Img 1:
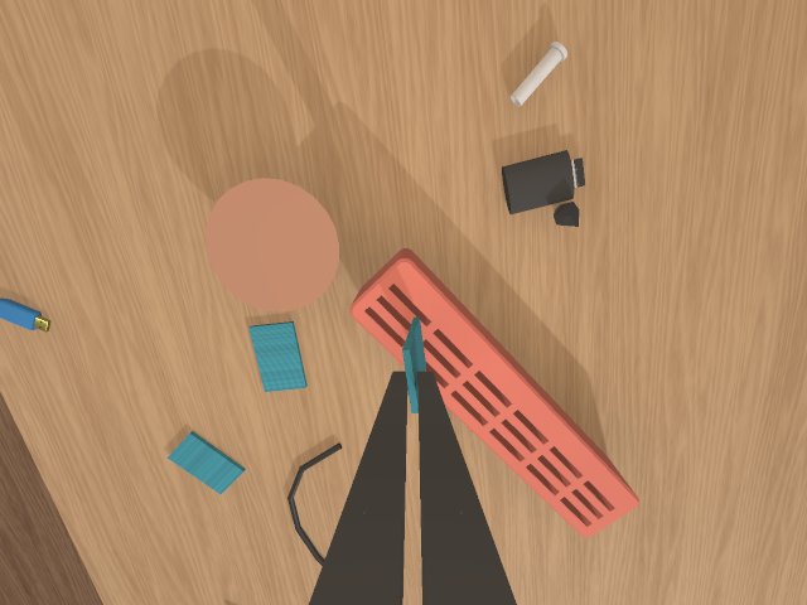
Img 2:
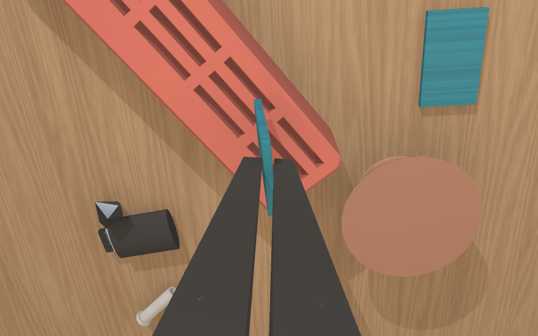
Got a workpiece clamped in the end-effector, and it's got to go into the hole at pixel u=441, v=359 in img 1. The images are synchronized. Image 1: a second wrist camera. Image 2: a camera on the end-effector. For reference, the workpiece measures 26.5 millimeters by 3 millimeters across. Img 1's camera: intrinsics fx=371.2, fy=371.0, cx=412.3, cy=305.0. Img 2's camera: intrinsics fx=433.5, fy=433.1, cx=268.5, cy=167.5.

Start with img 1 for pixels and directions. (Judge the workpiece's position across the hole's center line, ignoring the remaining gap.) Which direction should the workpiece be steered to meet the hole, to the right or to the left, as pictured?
It should be steered to the right.
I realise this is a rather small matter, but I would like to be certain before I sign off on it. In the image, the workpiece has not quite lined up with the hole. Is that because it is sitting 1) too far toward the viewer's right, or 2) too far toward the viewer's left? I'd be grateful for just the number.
2
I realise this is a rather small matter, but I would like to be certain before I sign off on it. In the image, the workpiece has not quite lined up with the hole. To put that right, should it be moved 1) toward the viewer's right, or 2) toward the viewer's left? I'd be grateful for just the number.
1
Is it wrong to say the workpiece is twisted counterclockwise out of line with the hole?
Yes
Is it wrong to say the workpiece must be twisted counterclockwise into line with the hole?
No
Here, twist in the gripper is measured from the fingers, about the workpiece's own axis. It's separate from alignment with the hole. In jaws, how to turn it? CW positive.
+8°
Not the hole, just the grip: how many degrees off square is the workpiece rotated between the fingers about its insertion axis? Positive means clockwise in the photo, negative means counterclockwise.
-8°
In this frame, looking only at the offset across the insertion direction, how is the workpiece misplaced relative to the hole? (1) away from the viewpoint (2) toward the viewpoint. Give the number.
2
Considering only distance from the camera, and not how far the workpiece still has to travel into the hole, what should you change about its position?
Move it farther from the camera
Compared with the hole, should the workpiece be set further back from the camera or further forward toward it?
Further back
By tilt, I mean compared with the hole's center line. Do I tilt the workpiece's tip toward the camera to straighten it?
Yes.
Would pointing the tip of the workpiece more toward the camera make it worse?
No
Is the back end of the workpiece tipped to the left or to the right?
left
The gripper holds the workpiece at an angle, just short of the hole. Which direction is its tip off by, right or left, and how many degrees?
Right, 6 degrees
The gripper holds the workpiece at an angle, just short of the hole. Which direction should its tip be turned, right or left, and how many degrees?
Left, 6 degrees
